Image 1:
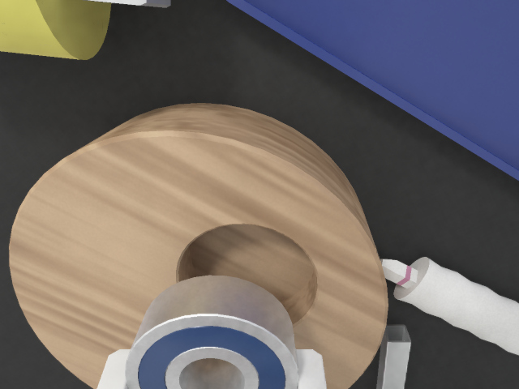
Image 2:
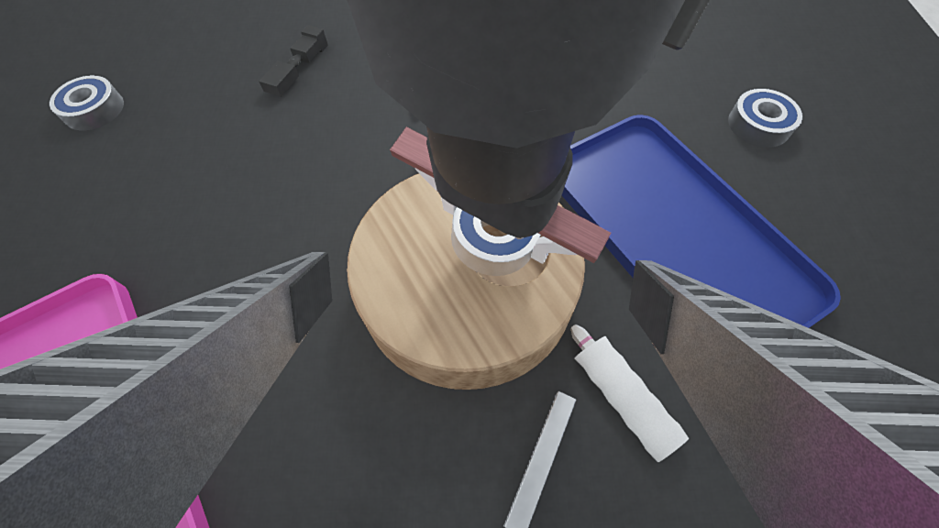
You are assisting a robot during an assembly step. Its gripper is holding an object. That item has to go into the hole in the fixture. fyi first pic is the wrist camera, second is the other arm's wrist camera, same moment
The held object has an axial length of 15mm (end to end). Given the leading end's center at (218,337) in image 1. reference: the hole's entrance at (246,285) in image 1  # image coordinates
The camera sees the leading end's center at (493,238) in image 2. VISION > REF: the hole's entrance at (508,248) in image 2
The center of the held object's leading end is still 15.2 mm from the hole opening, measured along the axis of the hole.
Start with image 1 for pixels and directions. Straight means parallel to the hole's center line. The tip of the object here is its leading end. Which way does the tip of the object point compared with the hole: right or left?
Left
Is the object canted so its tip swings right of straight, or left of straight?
Left
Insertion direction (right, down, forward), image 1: [0.09, -0.44, 0.89]
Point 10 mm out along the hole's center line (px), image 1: (242,308)
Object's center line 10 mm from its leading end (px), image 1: (214,366)
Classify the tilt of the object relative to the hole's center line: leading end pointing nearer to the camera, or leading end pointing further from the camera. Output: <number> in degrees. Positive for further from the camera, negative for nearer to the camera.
4
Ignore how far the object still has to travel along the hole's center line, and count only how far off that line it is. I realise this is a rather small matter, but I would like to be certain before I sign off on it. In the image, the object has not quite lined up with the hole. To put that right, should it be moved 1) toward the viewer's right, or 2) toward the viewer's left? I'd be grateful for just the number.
1
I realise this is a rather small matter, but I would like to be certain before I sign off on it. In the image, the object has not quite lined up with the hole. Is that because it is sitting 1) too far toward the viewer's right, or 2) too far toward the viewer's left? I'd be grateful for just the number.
2
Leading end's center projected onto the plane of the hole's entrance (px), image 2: (492,252)
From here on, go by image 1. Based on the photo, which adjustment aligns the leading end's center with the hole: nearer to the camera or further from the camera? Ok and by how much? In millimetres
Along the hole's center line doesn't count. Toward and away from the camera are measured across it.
7.8 mm nearer
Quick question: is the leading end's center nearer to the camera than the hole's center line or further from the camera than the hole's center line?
Further
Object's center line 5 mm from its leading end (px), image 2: (494,233)
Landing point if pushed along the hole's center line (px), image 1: (227,300)
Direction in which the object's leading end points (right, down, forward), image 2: [-0.09, 0.47, 0.88]
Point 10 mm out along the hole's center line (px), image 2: (509,239)
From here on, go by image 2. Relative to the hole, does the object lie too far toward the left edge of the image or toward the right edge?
It lies too far toward the left edge.
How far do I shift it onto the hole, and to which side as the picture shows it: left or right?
8.7 mm to the right
